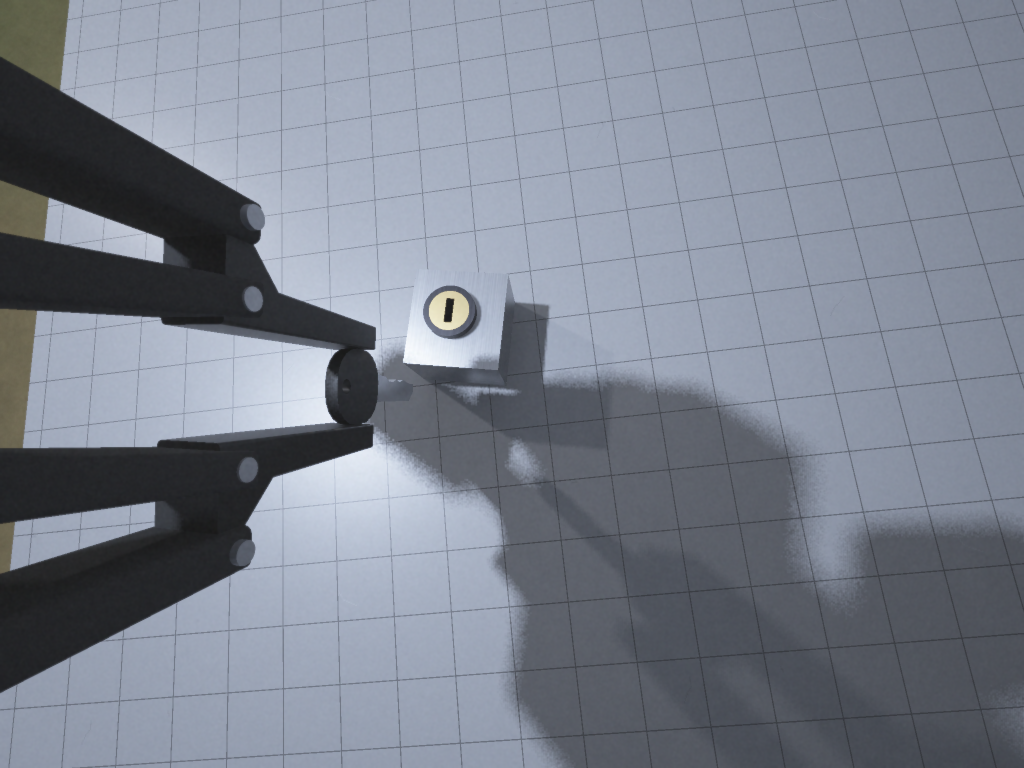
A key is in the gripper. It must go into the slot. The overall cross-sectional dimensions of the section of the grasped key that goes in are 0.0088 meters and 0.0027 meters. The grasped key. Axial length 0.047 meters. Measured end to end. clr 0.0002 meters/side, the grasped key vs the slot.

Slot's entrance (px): (448, 310)
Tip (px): (409, 387)
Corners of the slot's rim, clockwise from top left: (446, 298), (454, 298), (451, 322), (443, 322)
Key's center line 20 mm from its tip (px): (381, 387)
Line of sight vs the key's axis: 25.3 degrees
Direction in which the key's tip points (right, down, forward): [0.23, 0.02, 0.97]
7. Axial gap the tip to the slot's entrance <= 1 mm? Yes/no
Yes
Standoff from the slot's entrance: 1 mm
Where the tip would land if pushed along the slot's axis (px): (409, 388)
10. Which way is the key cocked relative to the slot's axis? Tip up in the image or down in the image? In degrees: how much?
10.0 degrees up
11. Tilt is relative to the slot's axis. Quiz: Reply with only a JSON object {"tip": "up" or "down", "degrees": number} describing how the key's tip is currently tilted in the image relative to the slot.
{"tip": "up", "degrees": 10.0}
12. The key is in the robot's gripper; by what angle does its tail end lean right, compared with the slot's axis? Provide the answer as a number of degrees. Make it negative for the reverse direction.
-8.3
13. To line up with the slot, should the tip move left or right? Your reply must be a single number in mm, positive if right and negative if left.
13
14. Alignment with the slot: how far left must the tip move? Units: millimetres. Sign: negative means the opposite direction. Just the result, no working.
-13
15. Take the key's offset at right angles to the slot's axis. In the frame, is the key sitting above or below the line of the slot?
Below
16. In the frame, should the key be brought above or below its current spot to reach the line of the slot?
Above
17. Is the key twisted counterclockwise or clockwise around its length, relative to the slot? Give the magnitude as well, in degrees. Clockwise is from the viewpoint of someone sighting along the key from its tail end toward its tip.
2.6 degrees counterclockwise
